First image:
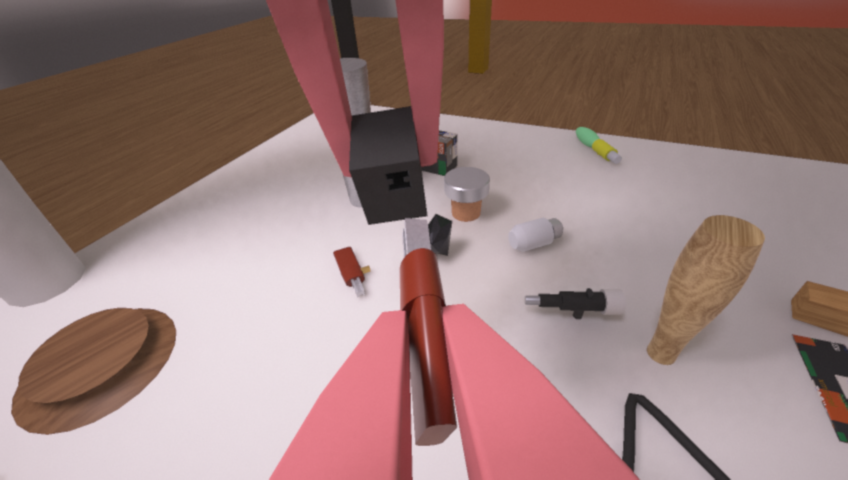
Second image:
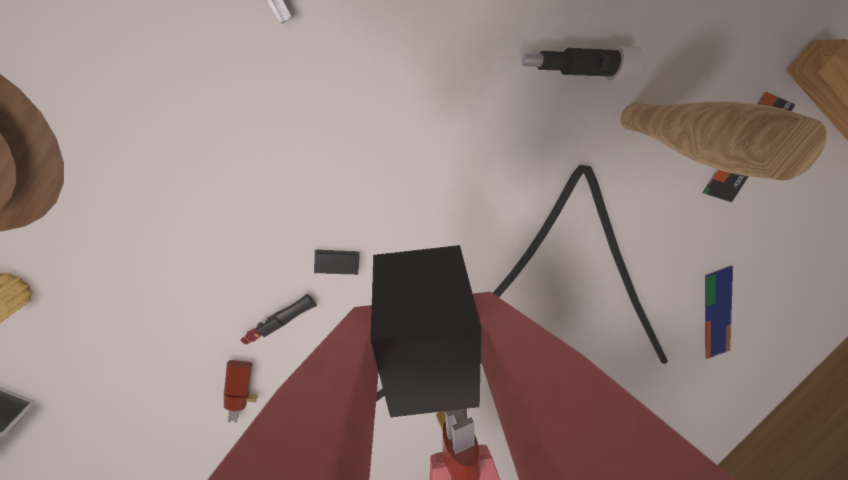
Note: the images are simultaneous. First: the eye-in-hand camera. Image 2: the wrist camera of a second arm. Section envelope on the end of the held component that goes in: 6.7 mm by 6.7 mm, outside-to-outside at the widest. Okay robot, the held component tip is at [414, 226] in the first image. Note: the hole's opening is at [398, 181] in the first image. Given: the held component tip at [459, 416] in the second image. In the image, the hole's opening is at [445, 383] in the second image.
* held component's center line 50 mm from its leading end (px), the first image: [430, 394]
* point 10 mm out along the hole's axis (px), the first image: [400, 202]
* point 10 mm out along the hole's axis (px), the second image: [446, 403]
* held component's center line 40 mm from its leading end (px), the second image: [461, 471]
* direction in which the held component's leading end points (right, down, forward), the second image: [-0.08, -0.79, -0.61]
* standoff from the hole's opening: 20 mm
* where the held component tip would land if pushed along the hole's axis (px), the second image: [458, 379]
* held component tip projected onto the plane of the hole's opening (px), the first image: [409, 181]
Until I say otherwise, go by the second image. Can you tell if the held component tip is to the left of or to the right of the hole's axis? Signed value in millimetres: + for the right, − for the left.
+4
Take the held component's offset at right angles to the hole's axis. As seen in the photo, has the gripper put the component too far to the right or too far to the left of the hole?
It has put it too far to the right.
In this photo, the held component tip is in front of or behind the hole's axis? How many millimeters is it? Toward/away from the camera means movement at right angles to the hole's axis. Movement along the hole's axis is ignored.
behind, 1 mm
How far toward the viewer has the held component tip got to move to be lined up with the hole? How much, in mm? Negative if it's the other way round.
+1
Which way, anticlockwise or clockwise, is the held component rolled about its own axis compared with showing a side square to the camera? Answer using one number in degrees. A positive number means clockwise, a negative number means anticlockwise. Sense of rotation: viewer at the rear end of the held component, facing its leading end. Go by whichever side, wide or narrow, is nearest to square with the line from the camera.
+24
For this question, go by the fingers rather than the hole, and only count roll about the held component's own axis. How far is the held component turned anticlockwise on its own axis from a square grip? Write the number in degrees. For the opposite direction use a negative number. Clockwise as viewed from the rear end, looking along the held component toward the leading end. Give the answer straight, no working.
-13
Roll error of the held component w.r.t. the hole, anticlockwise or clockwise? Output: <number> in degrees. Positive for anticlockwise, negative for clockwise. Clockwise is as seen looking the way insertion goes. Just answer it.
-17
